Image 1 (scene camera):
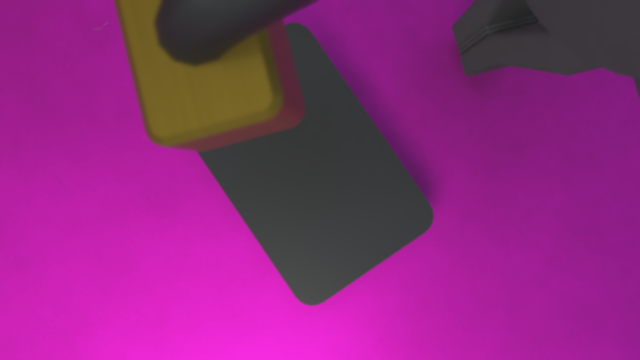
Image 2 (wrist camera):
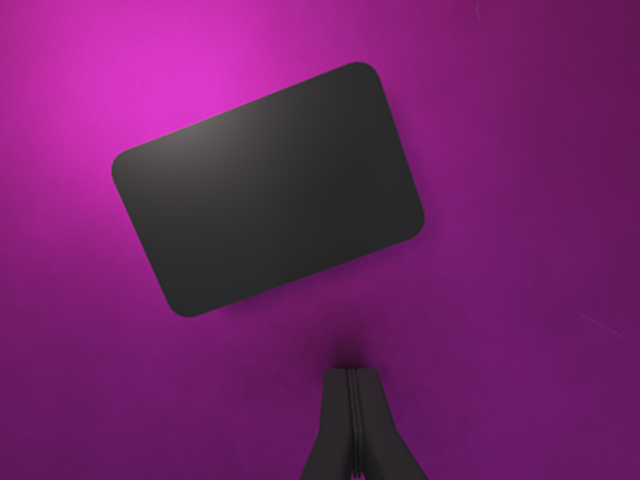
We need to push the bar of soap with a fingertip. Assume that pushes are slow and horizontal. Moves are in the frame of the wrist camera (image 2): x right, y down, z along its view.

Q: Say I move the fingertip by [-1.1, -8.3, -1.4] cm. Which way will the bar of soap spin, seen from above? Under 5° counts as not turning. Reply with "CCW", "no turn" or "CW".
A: CCW
